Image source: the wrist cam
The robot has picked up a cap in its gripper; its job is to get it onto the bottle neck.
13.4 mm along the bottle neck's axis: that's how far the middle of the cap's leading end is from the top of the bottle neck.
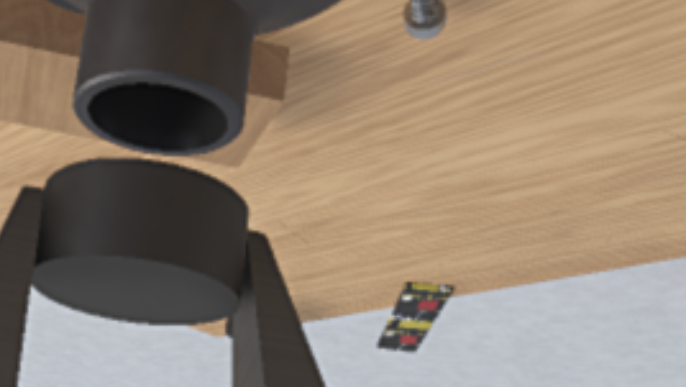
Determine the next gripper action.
It's lined up and straight, so slide it straight on.
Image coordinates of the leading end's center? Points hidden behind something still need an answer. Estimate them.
(146, 202)
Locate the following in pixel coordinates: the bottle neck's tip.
(157, 119)
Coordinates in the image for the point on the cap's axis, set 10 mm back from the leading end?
(137, 267)
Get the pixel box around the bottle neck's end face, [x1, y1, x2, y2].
[75, 75, 240, 156]
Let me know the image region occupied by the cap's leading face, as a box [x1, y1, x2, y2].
[45, 156, 249, 240]
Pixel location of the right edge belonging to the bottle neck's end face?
(239, 130)
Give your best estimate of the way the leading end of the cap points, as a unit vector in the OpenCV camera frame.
[0.12, -0.94, 0.33]
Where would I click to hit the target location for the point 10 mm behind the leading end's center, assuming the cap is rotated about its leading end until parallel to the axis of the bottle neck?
(138, 267)
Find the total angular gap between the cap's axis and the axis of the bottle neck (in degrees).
0 deg
